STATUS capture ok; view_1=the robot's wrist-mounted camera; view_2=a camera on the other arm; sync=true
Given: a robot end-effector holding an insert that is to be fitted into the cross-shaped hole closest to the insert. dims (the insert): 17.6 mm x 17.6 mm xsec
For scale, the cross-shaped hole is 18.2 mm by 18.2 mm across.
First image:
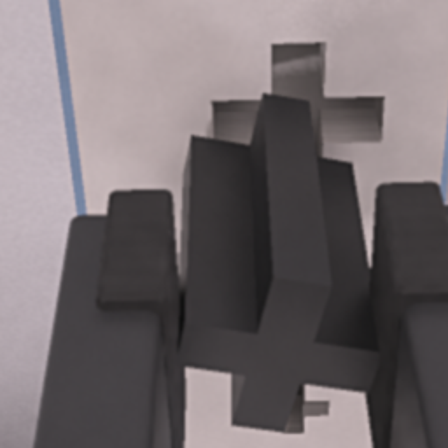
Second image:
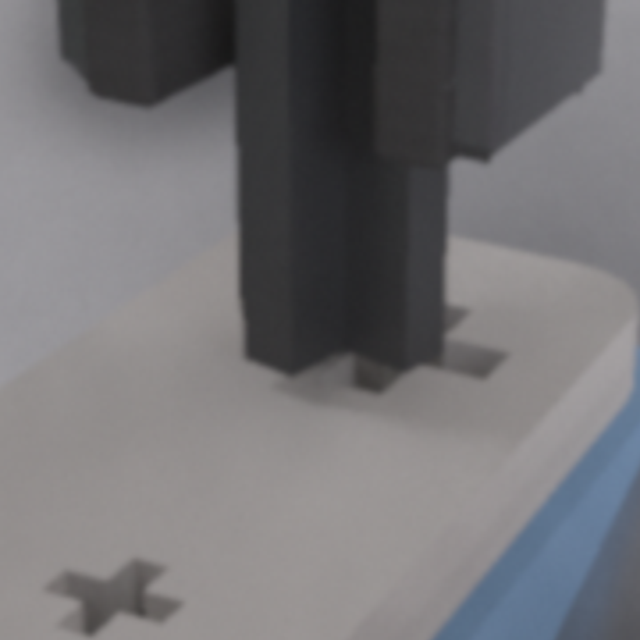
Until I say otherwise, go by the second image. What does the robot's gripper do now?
Twist the insert 13 deg counterclockwise, as seen from its back end. Shift the insert 5 mm right and 2 mm away from the camera. Then slide it straight in.
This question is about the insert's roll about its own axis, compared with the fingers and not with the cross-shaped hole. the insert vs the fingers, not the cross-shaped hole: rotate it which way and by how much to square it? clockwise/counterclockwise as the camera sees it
counterclockwise, 13°
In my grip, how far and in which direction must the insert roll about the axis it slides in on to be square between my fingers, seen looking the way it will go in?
13° counterclockwise
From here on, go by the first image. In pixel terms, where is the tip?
(267, 168)
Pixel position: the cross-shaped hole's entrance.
(297, 121)
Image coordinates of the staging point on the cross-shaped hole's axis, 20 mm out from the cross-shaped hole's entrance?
(308, 231)
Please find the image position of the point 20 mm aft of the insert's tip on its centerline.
(274, 282)
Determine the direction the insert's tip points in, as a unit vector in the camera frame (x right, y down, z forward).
[-0.01, -0.65, 0.76]
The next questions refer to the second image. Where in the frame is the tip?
(340, 331)
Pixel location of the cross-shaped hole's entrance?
(399, 343)
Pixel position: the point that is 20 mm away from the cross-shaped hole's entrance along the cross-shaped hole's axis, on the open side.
(403, 120)
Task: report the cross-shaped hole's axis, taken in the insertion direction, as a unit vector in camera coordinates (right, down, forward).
[-0.10, 0.88, 0.46]
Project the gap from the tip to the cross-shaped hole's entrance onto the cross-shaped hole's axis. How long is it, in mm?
2 mm
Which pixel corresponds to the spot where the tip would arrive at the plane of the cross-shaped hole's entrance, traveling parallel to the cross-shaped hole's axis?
(340, 355)
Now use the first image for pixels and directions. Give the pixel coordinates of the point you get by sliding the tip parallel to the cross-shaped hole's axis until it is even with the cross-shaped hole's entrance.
(266, 157)
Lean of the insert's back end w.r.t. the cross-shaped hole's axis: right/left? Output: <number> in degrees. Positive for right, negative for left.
0
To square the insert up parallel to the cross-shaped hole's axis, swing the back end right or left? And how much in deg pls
0 deg
